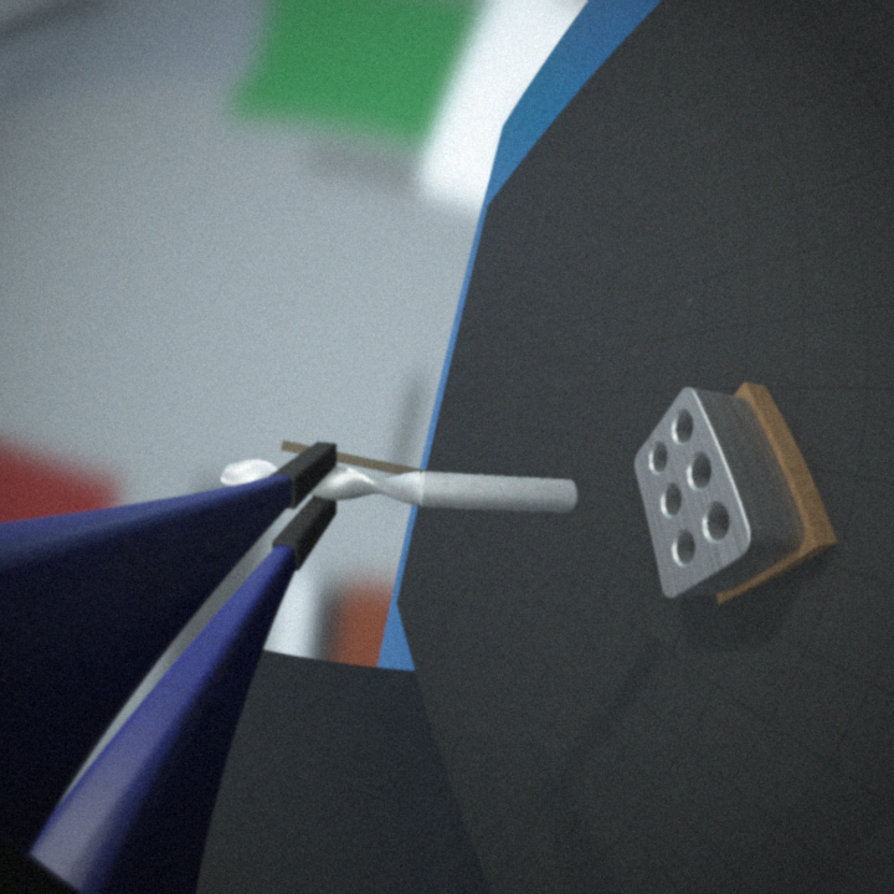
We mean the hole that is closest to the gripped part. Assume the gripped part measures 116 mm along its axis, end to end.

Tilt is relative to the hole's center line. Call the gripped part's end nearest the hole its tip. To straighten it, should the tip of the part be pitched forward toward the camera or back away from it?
The tip should be pitched forward toward the camera.

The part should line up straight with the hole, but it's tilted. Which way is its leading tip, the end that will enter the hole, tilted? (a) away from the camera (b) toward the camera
a

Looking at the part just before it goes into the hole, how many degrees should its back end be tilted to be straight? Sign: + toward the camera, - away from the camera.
-3°
